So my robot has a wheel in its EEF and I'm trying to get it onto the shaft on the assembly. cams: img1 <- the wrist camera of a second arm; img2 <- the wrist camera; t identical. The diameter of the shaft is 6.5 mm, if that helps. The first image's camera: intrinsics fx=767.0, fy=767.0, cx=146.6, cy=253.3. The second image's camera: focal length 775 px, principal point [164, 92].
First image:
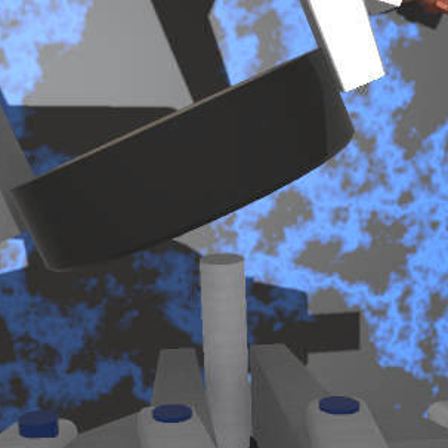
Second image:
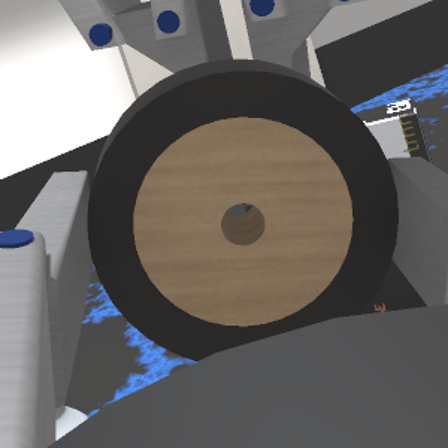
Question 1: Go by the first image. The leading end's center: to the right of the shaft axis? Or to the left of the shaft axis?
Left

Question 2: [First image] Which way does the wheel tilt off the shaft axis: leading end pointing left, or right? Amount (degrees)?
Right, 21°

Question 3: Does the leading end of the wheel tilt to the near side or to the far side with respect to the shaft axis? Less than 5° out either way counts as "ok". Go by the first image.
ok

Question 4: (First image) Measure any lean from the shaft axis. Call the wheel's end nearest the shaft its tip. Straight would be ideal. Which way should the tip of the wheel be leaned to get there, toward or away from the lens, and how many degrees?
Away from the lens, 3°

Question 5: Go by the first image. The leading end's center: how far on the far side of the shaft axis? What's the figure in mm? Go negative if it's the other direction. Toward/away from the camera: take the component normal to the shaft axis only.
+2
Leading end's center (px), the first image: [198, 200]
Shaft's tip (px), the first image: [221, 258]
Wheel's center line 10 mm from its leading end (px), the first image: [169, 136]
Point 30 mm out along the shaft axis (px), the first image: [213, 44]
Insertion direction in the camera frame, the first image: [0.06, 0.97, 0.25]
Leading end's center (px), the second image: [234, 197]
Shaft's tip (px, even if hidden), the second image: [230, 175]
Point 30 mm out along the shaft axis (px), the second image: [172, 233]
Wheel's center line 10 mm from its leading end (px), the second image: [241, 218]
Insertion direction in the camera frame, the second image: [0.35, -0.18, 0.92]
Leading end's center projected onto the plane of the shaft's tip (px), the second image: [247, 183]
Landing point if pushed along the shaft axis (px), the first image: [200, 257]
